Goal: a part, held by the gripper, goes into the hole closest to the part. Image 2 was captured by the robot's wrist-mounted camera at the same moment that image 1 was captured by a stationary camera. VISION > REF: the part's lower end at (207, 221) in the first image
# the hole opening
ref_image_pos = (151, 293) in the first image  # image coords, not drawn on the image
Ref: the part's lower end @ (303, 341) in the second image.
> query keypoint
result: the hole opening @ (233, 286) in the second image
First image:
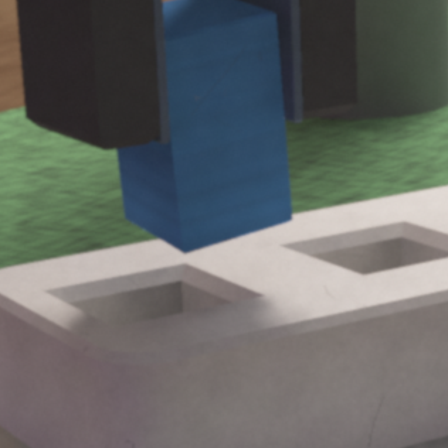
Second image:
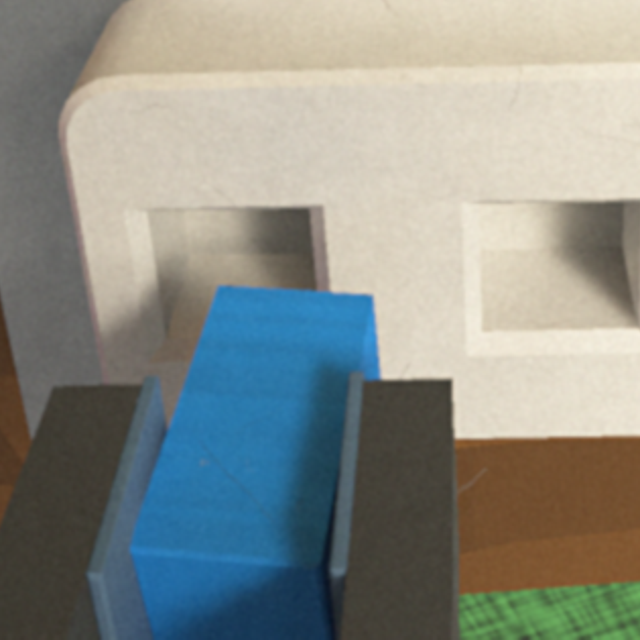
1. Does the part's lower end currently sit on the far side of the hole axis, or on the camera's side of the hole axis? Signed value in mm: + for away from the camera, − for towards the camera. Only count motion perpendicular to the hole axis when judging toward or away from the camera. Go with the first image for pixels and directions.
3.6
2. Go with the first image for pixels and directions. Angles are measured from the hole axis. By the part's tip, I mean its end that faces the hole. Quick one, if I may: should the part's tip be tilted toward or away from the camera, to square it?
Toward
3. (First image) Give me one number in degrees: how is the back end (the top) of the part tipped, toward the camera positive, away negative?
+8°
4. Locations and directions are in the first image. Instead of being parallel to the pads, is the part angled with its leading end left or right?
right
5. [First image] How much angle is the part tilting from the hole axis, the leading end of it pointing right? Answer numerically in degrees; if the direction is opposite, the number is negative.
3
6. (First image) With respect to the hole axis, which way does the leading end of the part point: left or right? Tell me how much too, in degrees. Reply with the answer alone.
3° right
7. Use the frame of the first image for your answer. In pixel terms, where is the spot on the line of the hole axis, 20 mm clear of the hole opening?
(140, 130)
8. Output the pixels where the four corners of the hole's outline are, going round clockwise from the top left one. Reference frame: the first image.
(60, 291), (180, 267), (246, 295), (120, 321)
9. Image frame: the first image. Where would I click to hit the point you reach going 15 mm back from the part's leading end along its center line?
(195, 103)
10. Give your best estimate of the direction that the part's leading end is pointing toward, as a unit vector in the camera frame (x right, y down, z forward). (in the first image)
[0.11, 0.90, 0.43]
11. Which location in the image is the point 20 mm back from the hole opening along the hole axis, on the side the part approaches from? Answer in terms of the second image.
(194, 448)
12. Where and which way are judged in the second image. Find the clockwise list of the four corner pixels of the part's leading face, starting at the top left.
(219, 282), (374, 292), (384, 398), (237, 388)
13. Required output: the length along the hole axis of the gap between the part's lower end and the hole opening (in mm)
7.7
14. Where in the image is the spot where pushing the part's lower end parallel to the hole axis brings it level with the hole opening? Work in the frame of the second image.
(312, 285)
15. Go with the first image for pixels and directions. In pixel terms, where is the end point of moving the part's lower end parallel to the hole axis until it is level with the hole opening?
(211, 281)
